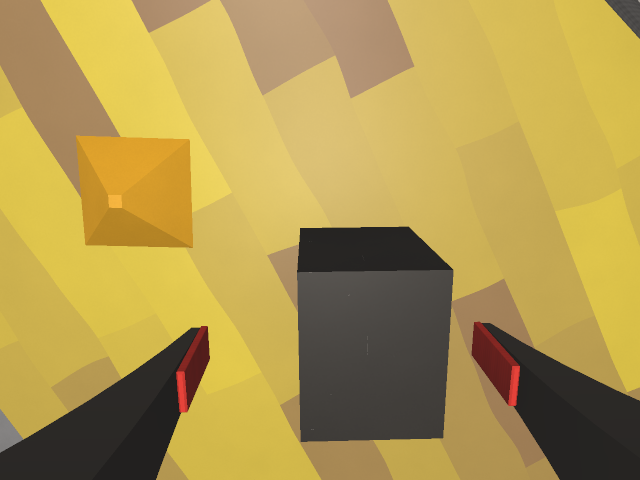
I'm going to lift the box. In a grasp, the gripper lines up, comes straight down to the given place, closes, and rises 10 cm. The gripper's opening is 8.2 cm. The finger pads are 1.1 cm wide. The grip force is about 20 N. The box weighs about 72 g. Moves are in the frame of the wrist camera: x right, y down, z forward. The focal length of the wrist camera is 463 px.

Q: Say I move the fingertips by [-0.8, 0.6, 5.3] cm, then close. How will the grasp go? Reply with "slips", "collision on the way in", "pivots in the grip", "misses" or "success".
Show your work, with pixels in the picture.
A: Open fingertips: [220, 327] and [412, 325]
Their height above the table: 4.9 cm
Way in: a finger hits the box at [429, 340].
Answer: collision on the way in

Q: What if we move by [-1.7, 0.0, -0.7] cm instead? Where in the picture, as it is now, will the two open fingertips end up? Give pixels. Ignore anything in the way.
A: [146, 347] and [422, 343]

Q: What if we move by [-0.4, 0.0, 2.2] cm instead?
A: [213, 328] and [441, 325]

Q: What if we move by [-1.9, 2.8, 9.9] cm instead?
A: [218, 353] and [375, 350]

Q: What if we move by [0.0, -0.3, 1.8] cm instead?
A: [221, 322] and [455, 319]
